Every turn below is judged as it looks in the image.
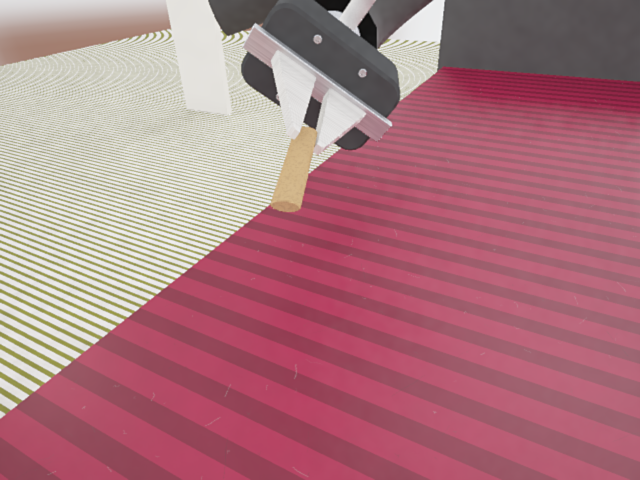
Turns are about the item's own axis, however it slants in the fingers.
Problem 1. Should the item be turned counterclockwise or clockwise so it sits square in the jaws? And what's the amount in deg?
30 deg clockwise
